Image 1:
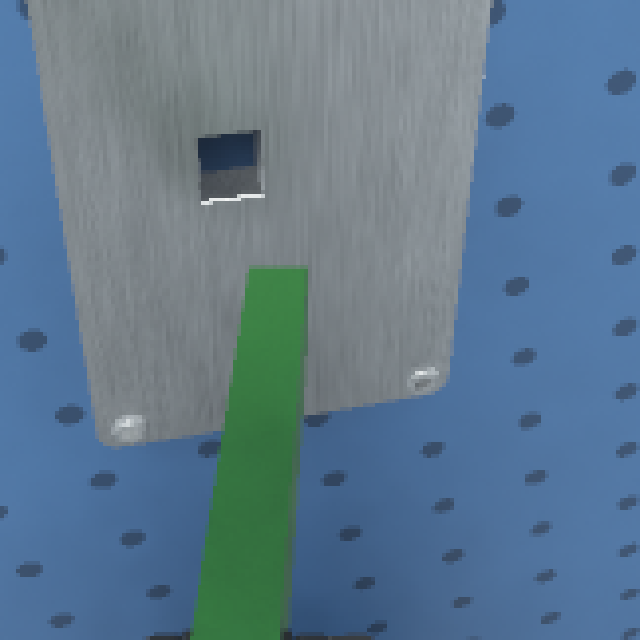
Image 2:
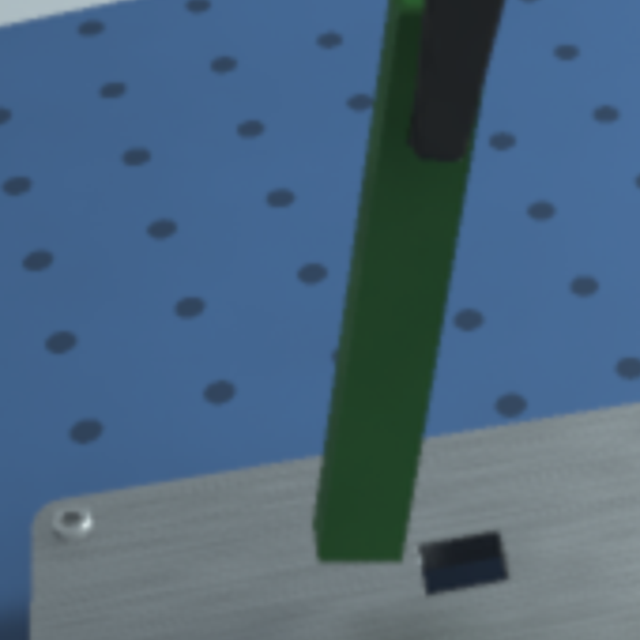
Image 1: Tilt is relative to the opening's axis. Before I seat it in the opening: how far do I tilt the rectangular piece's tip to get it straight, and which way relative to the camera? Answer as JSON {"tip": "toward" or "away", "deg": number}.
{"tip": "toward", "deg": 17}
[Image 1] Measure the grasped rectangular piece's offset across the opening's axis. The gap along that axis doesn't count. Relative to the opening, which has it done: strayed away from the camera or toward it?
away
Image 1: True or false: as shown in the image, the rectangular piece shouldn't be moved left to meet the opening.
False
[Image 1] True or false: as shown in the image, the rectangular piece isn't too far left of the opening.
True
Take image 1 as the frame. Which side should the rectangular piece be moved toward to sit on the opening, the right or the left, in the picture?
left
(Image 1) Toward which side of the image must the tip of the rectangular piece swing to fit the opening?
Left
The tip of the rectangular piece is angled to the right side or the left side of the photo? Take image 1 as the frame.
It is angled to the right side.
